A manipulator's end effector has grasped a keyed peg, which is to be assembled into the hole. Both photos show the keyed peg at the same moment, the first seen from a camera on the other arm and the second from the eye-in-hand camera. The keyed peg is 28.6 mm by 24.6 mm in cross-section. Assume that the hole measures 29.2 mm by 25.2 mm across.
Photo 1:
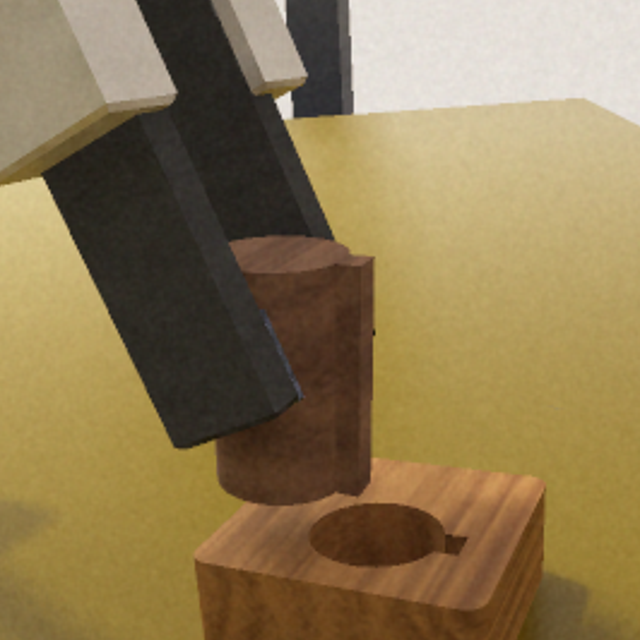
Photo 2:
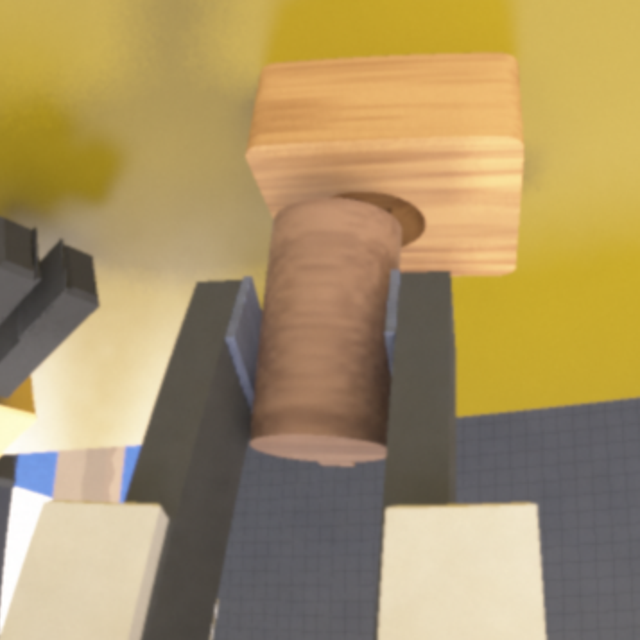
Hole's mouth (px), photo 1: [376, 533]
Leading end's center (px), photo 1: [282, 473]
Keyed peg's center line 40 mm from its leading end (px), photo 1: [277, 265]
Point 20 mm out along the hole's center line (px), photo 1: [371, 434]
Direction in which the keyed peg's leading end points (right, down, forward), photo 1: [0.03, 0.90, 0.43]
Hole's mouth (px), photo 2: [367, 223]
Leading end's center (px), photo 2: [337, 229]
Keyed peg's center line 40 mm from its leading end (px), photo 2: [321, 438]
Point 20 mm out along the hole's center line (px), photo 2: [362, 308]
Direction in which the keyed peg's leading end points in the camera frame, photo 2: [0.02, -0.95, 0.32]
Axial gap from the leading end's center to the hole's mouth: 0.0114 m
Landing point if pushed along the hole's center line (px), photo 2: [341, 179]
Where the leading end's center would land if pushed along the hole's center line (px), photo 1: [287, 527]
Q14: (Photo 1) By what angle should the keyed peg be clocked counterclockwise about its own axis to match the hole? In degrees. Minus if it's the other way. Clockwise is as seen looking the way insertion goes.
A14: -1
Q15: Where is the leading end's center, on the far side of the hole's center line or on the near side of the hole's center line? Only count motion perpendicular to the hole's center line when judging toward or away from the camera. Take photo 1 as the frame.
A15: Far side
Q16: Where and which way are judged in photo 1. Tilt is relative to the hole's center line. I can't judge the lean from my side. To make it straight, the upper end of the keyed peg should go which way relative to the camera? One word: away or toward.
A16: away
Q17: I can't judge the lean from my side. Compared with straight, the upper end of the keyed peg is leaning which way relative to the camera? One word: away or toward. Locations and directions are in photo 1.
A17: toward
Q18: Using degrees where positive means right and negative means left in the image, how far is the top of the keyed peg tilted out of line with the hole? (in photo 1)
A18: 3°
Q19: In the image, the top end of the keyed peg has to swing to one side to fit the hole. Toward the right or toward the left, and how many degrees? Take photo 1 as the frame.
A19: Toward the left, 3°
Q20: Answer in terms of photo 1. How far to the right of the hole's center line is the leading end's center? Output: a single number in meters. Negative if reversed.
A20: -0.0167
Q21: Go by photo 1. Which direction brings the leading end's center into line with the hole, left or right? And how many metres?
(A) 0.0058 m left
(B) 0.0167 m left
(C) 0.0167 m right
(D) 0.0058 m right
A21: C
